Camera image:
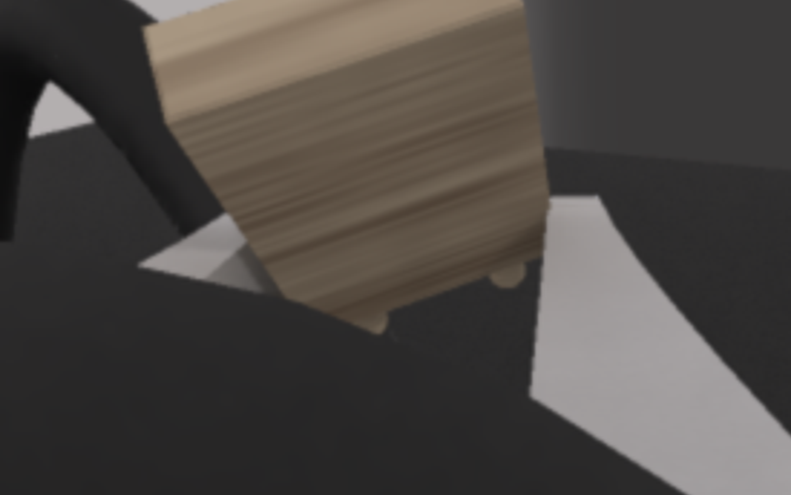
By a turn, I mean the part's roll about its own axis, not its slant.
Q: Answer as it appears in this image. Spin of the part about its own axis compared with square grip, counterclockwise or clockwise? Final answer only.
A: counterclockwise
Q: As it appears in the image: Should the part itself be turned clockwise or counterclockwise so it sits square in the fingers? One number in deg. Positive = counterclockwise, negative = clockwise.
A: -18.2
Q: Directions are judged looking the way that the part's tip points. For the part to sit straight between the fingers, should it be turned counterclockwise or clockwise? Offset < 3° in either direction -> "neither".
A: clockwise
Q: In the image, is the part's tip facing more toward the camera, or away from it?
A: away
